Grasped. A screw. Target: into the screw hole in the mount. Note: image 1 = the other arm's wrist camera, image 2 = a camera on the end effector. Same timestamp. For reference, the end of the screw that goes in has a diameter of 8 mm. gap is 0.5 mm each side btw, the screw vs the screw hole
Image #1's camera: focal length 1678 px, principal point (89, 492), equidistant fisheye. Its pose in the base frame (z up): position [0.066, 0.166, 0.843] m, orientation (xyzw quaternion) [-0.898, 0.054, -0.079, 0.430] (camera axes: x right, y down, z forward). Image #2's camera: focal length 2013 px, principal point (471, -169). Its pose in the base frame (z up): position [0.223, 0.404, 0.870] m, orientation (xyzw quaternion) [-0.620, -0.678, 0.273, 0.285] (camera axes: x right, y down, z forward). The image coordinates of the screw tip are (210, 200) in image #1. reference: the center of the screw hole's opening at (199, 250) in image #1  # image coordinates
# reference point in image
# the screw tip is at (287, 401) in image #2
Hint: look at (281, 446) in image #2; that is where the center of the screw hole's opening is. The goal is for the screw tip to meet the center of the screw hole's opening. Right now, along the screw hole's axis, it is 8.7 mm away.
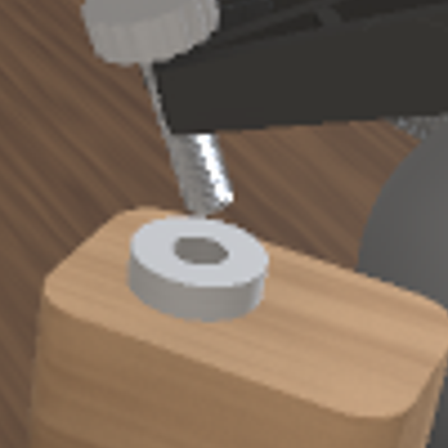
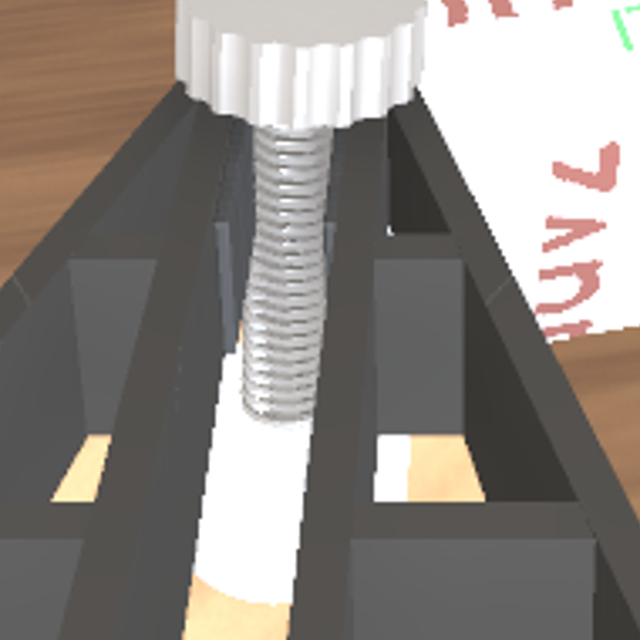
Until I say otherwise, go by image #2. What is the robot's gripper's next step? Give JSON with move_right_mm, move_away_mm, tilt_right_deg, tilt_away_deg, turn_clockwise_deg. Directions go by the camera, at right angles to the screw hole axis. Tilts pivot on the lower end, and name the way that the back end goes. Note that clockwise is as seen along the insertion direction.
{"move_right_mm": -0.6, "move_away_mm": 0.8, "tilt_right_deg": -3, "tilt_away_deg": -22, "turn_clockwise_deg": 0}
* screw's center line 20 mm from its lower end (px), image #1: (176, 94)
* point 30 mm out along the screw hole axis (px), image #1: (225, 79)
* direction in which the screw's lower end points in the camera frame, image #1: [0.29, 0.70, 0.65]
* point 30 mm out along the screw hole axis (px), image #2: (275, 244)
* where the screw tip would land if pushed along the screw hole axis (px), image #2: (288, 454)
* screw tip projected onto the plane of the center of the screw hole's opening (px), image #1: (203, 248)
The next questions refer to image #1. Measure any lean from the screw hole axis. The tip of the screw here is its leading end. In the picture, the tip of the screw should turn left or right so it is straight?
left
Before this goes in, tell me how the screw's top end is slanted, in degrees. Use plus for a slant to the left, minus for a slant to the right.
+22°
